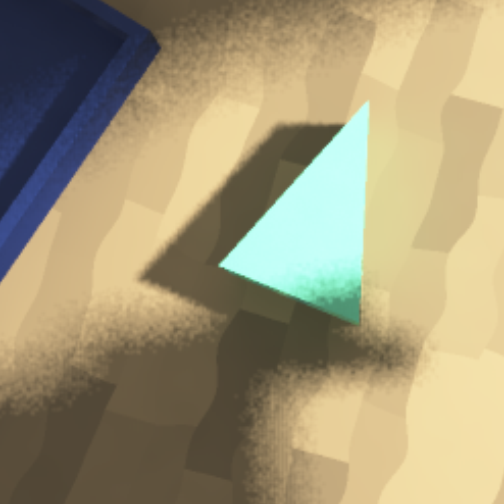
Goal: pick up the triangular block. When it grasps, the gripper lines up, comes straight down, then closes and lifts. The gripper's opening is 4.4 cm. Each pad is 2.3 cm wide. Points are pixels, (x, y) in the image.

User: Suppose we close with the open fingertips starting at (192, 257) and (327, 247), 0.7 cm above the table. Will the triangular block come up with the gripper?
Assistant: No
